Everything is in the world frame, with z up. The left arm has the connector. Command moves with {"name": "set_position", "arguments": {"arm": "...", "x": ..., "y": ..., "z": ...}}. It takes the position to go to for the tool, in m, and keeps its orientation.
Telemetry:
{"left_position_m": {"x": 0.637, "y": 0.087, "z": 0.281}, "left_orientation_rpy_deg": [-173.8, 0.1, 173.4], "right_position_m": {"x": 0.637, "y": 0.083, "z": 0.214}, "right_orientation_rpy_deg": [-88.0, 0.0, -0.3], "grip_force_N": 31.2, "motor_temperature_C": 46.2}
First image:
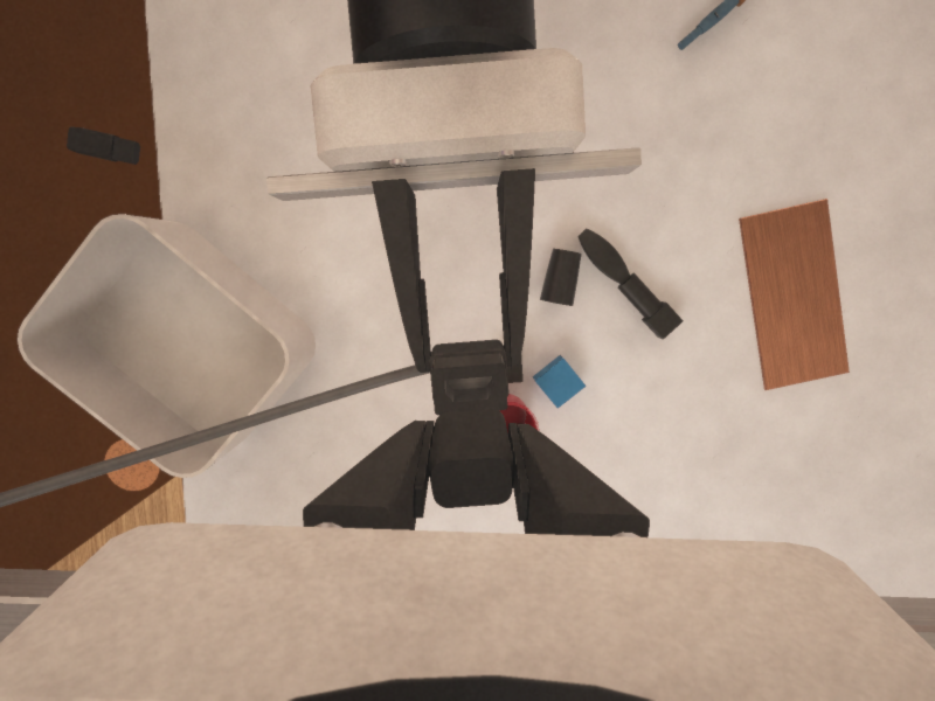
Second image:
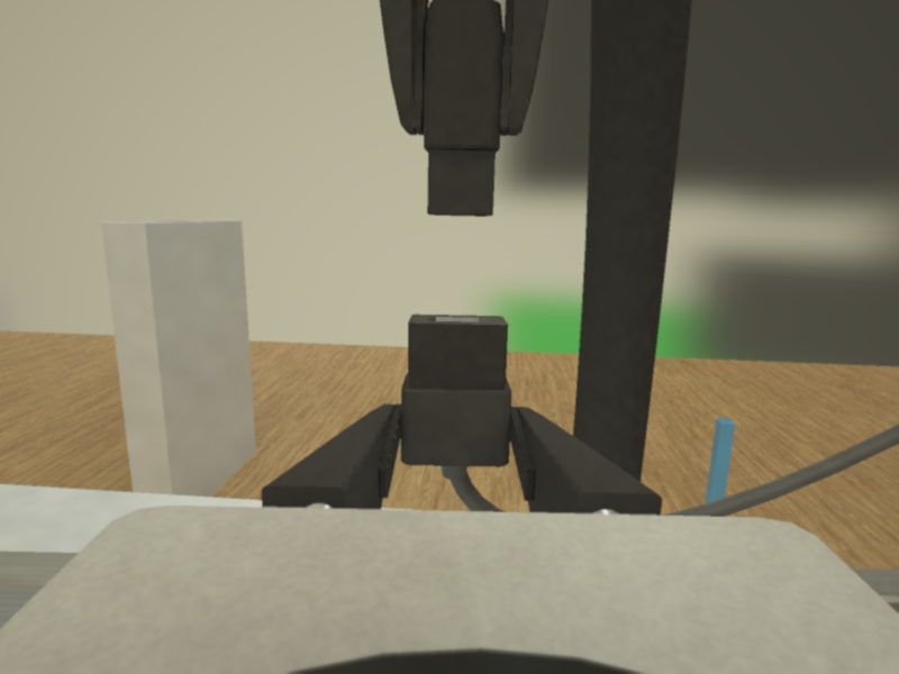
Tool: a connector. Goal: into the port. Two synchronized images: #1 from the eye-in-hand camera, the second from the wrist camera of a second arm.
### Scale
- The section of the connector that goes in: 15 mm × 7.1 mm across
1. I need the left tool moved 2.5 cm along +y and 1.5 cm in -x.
{"name": "set_position", "arguments": {"arm": "left", "x": 0.622, "y": 0.112, "z": 0.281}}
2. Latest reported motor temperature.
46.2 C
